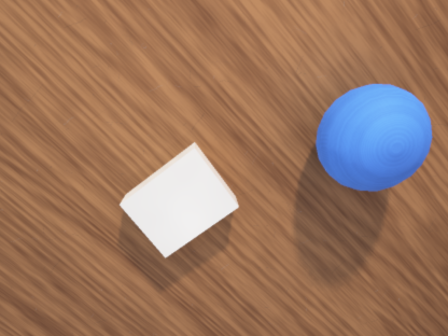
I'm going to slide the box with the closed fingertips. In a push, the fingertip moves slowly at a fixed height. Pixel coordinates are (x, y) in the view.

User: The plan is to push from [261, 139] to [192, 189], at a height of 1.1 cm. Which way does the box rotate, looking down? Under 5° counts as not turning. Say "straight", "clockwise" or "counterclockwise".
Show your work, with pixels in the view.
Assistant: In the view, it goes mostly left.
The center of mass is at [180, 200].
The push's line passes through the center of mass.
Pushing left, through the center of mass, slides it with almost no turn.
Answer: straight
